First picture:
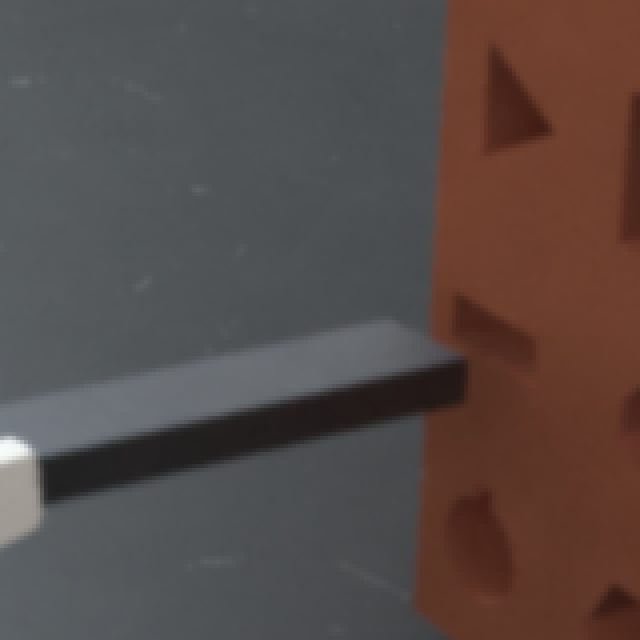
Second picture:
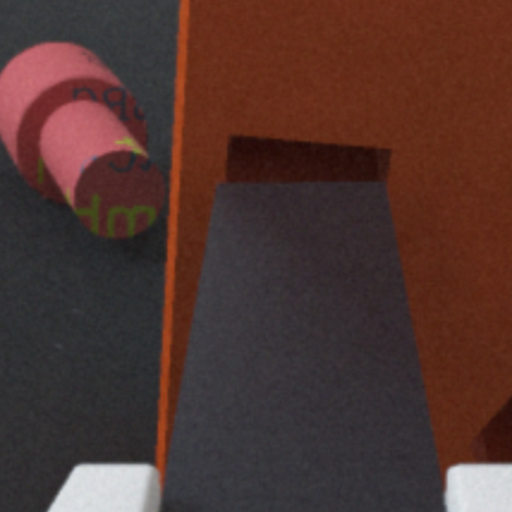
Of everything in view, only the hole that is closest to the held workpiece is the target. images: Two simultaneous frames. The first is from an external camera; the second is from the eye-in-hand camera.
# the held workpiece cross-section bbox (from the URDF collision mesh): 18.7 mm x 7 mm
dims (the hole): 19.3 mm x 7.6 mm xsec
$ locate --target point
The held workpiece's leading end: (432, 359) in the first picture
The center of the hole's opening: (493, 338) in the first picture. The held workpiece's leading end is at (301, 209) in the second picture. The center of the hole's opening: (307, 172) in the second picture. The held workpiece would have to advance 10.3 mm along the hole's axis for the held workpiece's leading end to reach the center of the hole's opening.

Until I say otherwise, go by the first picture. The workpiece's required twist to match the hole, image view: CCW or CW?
CW

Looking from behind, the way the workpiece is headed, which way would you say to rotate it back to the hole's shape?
Clockwise.

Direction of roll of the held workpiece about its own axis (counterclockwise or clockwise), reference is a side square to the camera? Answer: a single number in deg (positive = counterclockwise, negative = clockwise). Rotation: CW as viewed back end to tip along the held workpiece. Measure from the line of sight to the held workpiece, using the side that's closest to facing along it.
-25

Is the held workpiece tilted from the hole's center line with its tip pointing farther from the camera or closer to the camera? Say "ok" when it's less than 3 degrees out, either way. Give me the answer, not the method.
ok

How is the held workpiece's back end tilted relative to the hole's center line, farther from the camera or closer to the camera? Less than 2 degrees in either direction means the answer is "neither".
neither

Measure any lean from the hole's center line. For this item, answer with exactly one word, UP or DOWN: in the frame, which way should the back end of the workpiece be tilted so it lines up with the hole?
DOWN

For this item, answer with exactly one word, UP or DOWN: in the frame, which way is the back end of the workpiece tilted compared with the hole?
UP

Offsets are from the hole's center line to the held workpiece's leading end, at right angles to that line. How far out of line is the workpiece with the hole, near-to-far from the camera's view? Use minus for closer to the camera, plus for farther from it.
+1 mm

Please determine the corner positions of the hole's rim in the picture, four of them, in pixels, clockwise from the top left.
(454, 290), (536, 340), (532, 388), (451, 337)

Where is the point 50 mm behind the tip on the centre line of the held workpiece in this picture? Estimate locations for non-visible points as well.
(131, 429)

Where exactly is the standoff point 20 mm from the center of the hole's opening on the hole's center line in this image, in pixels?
(378, 370)

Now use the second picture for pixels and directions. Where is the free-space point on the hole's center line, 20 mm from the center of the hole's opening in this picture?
(307, 233)

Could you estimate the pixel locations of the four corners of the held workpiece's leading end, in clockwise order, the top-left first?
(227, 189), (375, 189), (374, 229), (228, 229)

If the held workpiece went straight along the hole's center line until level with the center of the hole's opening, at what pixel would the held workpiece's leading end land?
(301, 179)

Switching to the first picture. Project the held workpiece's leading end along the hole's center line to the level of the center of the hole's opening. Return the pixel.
(490, 342)

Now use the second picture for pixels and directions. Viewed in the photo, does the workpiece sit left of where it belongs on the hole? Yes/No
Yes

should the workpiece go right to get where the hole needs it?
yes
